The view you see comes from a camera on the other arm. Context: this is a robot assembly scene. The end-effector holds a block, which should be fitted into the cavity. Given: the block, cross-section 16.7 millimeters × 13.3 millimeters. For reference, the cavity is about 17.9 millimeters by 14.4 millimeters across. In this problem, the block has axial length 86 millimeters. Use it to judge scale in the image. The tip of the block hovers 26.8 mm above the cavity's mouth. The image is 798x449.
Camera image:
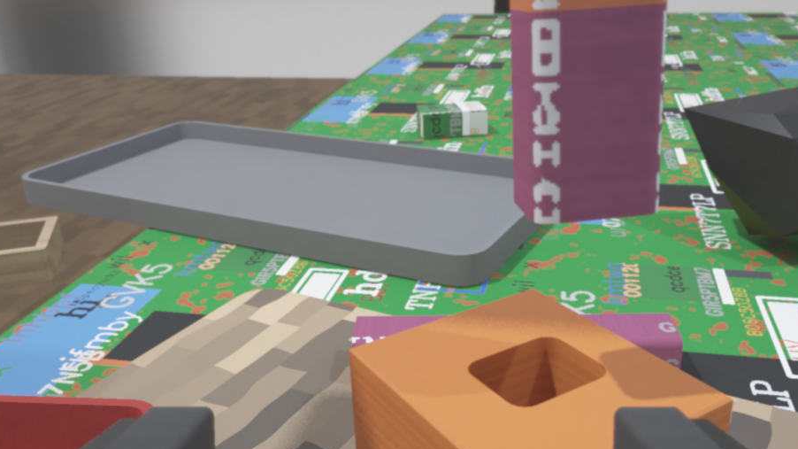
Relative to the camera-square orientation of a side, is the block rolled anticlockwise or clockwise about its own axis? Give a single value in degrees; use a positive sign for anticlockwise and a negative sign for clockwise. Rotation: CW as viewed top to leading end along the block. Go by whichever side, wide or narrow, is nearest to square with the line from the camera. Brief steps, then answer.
Across its leading end, its midline runs from (521, 211) to (644, 200)
Square to the camera, that would run from (520, 205) to (648, 205)
So it's rolled about 18° anticlockwise
Answer: 18
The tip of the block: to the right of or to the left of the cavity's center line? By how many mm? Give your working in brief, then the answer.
Leading end at (583, 205), cavity at (536, 369)
Gap along the axis ≈ 26.8 mm
Pushed straight in, it lands at (573, 378)
Its miss has a component of 37.0 px to the right
Scale that way ≈ 6.88 px/mm
Offset = 37.0 / 6.88 = 5.4 mm
Answer: right, 5.4 mm
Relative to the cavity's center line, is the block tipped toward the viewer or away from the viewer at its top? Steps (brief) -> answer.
If it were straight, the block would be seen about 70° from end-on
It's seen about 74° from end-on
Its top leans 74 - 70 = 4° away from the viewer, so its leading end points toward the viewer
Answer: away
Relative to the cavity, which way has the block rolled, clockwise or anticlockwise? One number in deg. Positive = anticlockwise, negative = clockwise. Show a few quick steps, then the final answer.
Across its leading end, its midline runs from (521, 211) to (644, 200)
Matched to the cavity, that would run from (534, 218) to (628, 193)
So it's rolled about 25° clockwise
Answer: -25
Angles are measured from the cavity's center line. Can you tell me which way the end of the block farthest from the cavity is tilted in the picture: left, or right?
Left
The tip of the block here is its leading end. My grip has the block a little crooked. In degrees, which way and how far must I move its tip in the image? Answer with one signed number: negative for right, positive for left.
3°
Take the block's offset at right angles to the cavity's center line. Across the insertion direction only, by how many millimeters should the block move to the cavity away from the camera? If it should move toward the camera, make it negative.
+1.8 mm
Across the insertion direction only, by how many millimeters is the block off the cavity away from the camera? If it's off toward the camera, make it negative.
-1.8 mm
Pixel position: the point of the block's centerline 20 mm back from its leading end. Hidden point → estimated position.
(585, 51)
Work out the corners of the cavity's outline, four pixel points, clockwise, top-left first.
(459, 366), (550, 333), (615, 372), (520, 412)
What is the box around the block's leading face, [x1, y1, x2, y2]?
[510, 187, 664, 226]
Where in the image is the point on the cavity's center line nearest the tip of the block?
(542, 199)
